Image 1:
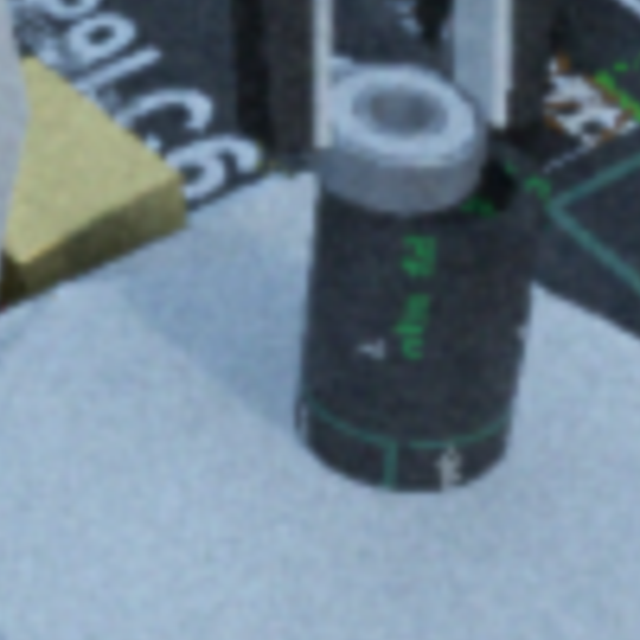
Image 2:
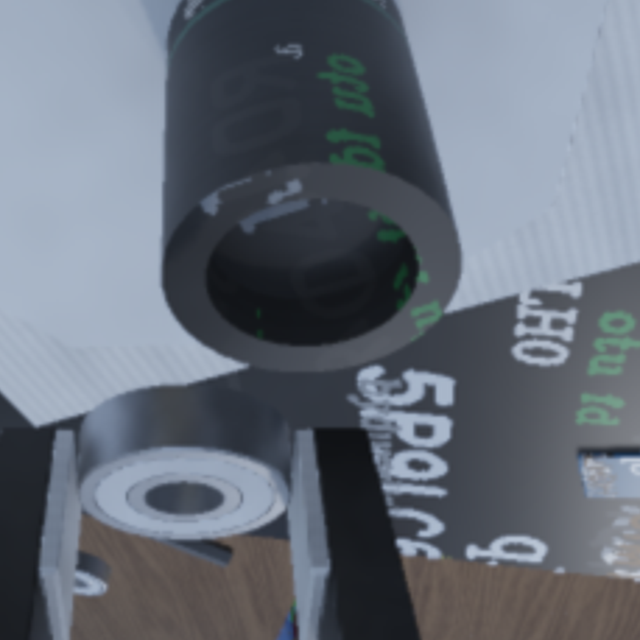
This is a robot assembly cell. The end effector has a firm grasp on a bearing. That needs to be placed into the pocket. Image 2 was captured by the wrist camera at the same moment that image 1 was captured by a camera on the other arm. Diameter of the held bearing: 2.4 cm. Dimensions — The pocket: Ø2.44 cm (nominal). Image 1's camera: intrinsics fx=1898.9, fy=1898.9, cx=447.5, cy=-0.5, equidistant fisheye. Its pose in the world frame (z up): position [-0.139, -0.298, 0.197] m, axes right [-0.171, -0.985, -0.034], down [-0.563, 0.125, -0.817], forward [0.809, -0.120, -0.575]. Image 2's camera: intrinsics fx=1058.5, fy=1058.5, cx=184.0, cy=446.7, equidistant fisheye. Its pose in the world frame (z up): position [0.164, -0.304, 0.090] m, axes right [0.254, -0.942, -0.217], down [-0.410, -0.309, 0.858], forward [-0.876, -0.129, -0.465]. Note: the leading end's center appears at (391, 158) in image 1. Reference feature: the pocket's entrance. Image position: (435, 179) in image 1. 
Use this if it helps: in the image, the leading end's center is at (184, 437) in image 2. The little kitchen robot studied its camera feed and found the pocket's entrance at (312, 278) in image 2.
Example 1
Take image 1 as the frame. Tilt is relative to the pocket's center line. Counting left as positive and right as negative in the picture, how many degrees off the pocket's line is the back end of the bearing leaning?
-3°
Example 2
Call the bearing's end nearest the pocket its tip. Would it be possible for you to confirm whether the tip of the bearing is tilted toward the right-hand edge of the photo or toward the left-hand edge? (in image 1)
It is tilted toward the left-hand edge.
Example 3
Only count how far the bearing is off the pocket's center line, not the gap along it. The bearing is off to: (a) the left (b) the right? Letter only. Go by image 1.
a
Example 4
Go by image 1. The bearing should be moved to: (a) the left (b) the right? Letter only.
b
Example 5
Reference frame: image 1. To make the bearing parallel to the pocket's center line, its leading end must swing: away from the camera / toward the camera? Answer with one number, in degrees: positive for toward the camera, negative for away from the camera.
6
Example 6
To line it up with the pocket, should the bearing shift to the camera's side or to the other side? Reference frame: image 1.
the other side
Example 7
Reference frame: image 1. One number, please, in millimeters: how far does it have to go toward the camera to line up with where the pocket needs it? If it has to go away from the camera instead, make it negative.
-18.3 mm
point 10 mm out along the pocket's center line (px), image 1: (442, 119)
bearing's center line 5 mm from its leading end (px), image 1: (397, 128)
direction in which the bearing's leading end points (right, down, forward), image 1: [-0.16, 0.85, 0.51]
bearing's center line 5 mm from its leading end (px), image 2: (184, 476)
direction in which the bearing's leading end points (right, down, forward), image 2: [0.01, -0.89, 0.46]
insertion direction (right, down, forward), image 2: [0.00, -0.83, 0.56]
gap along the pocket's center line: 12.9 mm
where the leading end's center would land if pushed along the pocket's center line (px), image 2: (185, 350)
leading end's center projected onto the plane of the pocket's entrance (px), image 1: (382, 238)
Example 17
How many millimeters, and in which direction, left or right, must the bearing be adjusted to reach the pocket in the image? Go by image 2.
15.3 mm, right
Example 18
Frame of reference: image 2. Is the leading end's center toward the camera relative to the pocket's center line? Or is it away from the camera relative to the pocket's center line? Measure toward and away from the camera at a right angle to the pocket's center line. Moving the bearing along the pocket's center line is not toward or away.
away
